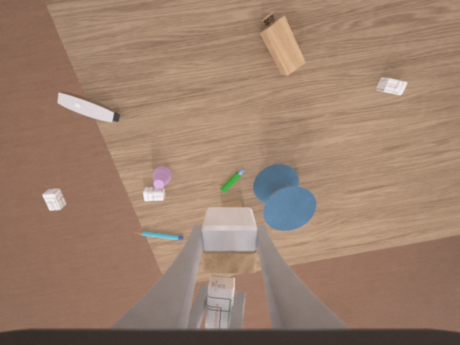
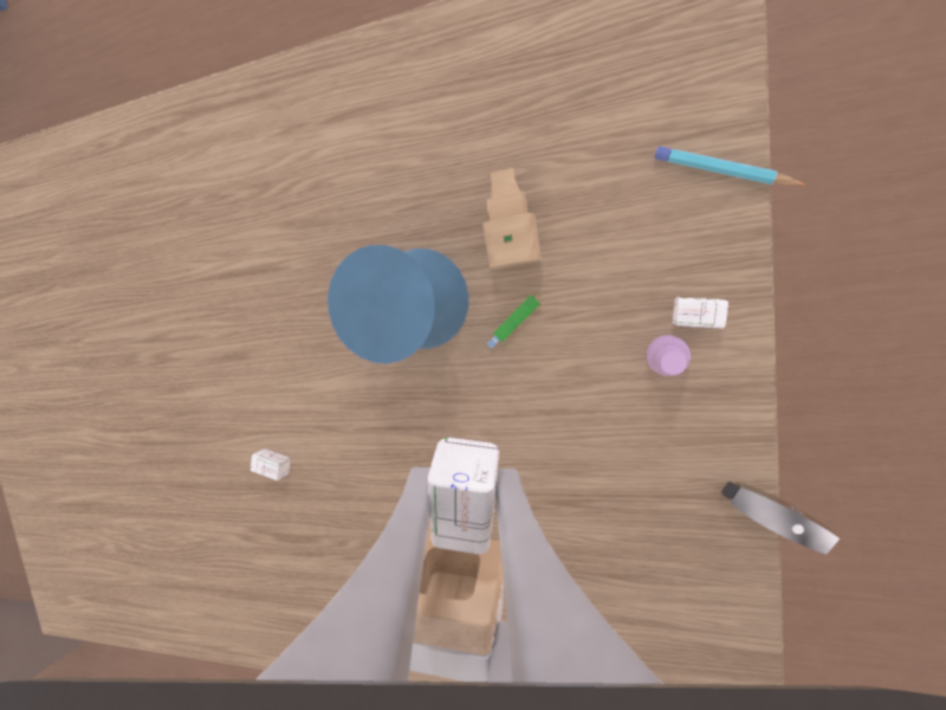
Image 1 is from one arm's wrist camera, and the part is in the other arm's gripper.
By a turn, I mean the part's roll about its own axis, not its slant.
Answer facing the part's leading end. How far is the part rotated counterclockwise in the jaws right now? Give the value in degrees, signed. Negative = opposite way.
9
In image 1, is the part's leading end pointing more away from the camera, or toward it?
Toward
